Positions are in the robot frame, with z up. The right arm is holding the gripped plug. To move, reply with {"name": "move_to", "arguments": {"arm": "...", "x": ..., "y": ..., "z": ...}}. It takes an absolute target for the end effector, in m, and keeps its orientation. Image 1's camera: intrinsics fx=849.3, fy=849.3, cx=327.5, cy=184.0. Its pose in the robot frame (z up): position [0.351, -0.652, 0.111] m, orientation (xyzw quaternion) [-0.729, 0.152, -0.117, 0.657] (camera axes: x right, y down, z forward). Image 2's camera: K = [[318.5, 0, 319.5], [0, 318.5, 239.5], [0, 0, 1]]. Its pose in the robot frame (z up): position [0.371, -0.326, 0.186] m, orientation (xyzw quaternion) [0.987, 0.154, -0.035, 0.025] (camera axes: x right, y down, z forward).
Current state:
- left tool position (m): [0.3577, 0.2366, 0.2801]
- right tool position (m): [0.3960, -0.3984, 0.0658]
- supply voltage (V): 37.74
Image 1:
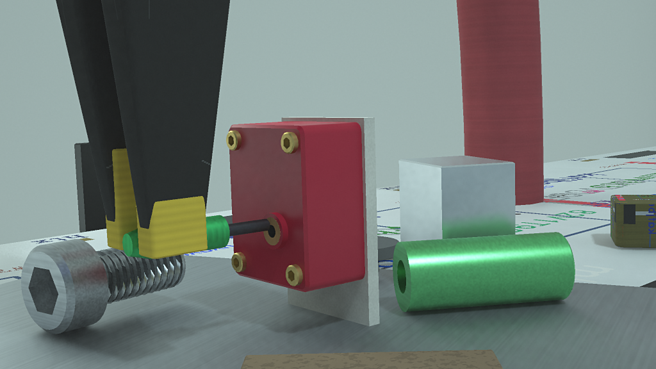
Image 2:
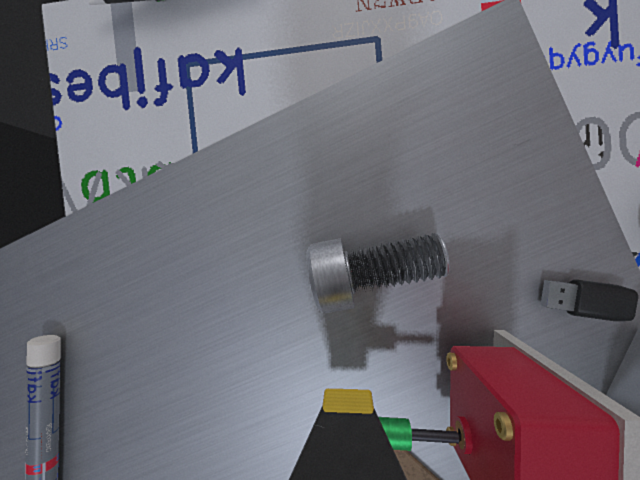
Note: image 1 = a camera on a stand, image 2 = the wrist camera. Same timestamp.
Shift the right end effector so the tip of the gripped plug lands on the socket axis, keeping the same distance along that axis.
{"name": "move_to", "arguments": {"arm": "right", "x": 0.3961, "y": -0.3988, "z": 0.0634}}
